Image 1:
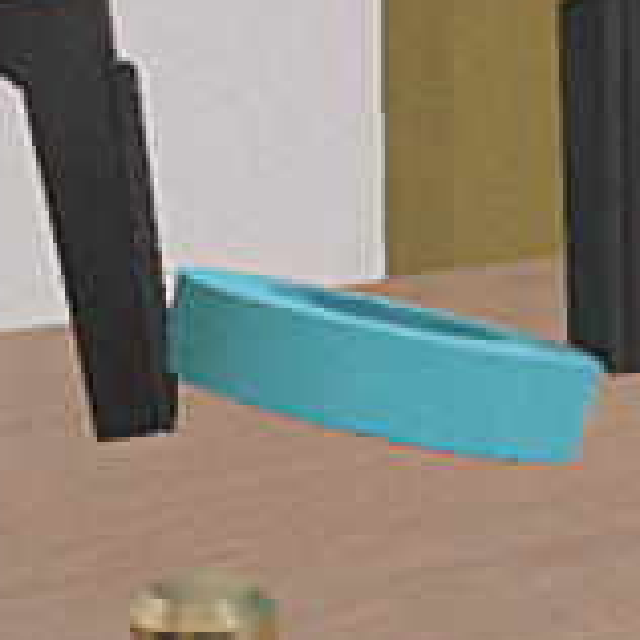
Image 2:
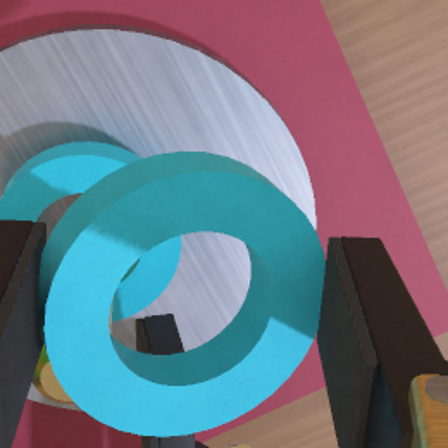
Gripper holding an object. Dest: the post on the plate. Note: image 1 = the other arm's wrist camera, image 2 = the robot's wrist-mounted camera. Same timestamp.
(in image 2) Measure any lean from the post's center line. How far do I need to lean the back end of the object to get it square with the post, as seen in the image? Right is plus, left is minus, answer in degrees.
-15.3°
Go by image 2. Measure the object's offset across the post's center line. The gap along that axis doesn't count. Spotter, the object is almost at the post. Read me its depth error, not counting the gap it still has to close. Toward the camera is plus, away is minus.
+25.2 mm
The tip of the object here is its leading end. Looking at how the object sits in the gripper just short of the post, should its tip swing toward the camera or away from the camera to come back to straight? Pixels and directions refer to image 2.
Its tip should swing 2.2° toward the camera.
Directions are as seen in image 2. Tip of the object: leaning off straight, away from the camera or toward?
Away
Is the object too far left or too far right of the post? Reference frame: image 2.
right
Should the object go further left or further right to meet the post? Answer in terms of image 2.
left
